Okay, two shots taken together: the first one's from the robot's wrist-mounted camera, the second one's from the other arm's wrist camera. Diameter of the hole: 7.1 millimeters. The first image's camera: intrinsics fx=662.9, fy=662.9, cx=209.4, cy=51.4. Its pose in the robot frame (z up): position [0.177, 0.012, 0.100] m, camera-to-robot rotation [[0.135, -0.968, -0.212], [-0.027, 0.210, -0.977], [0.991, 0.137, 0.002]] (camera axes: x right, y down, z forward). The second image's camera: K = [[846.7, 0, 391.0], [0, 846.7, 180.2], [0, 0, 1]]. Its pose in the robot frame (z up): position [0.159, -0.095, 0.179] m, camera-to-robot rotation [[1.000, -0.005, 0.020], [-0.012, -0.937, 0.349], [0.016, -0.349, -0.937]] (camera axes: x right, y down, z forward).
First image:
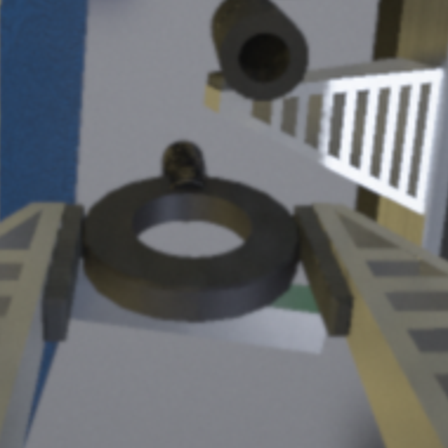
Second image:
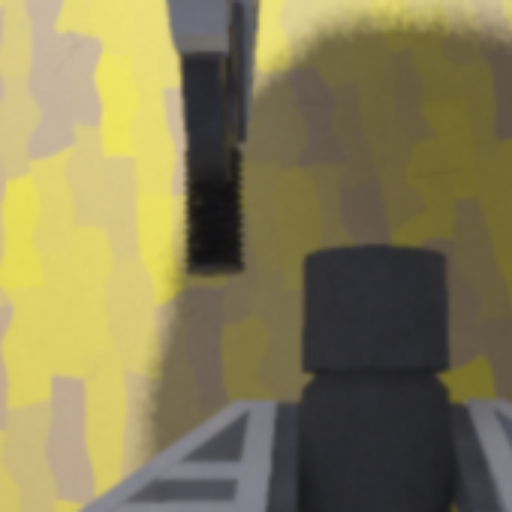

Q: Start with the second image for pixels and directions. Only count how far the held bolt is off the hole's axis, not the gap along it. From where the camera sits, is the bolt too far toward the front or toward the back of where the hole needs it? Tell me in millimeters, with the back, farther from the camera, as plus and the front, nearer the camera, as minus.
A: +10.7 mm
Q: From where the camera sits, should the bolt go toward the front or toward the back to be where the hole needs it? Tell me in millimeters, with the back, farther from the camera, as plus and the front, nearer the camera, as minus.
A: -10.7 mm
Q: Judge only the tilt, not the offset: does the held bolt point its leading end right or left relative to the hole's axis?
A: right
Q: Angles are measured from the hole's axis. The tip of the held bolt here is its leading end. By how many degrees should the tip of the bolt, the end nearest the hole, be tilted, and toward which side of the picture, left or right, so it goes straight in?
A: 3° to the left
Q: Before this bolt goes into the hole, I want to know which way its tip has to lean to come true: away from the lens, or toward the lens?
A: Toward the lens
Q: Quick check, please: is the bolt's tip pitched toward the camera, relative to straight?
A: No
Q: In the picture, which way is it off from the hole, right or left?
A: left
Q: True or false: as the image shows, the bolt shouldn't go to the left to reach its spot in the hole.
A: True
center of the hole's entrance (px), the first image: [264, 58]
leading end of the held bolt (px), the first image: [182, 158]
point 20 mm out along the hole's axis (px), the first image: [288, 100]
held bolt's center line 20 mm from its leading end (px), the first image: [191, 236]
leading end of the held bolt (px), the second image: [215, 272]
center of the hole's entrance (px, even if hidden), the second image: [375, 259]
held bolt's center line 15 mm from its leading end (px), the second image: [213, 124]
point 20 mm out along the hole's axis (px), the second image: [375, 46]
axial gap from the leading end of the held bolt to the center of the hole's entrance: 0.5 mm
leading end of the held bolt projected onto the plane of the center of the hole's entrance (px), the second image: [214, 277]
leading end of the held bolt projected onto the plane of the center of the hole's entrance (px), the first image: [182, 157]
